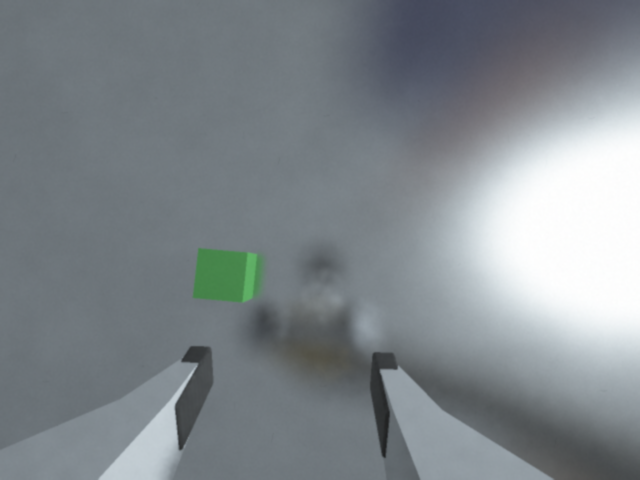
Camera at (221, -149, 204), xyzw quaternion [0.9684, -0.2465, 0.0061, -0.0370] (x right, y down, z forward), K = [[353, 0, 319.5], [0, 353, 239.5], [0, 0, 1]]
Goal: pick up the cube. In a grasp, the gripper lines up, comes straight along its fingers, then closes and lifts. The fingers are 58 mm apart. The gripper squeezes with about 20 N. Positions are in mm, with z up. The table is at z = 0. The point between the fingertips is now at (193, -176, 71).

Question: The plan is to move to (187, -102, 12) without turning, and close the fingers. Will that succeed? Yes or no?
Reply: No
